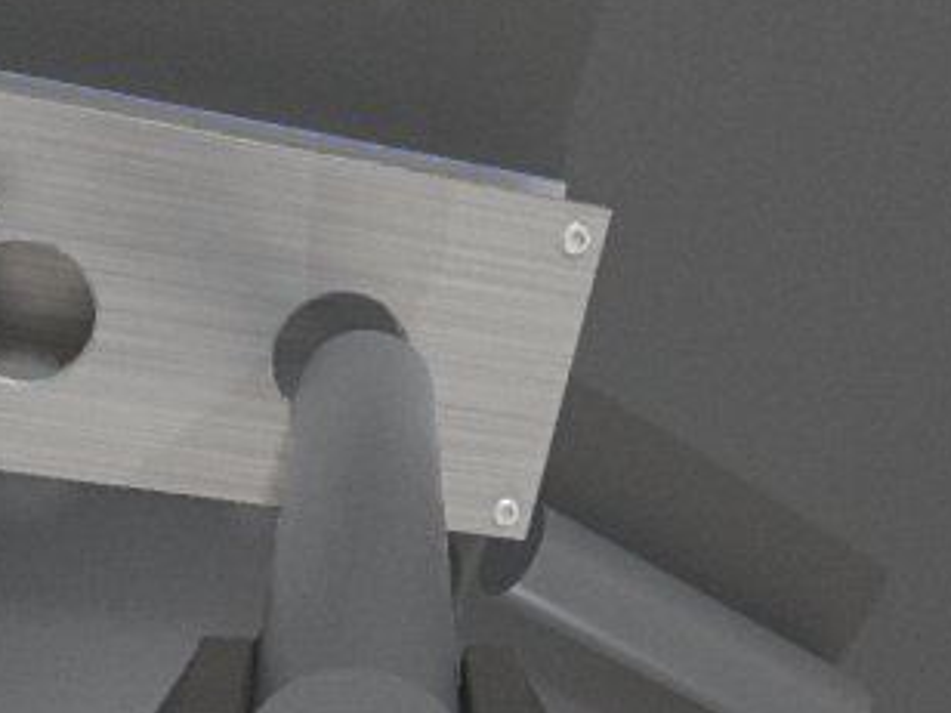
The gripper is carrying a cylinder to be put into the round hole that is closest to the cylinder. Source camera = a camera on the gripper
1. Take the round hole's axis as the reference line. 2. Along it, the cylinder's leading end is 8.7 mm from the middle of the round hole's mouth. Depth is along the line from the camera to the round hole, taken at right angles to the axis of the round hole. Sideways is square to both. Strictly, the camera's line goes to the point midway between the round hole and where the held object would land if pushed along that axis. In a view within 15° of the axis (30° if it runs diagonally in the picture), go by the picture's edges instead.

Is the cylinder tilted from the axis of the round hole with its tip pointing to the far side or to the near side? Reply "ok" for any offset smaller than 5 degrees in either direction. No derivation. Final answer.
ok
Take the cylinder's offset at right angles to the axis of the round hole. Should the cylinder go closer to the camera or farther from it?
Closer
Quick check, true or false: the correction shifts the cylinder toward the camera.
True
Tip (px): (366, 395)
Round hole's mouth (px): (340, 363)
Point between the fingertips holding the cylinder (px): (356, 683)
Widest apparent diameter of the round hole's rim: 135 px
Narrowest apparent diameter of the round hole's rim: 130 px
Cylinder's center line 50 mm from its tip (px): (361, 532)
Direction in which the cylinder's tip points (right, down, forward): [0.01, -0.50, 0.86]
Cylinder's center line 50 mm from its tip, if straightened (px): (420, 504)
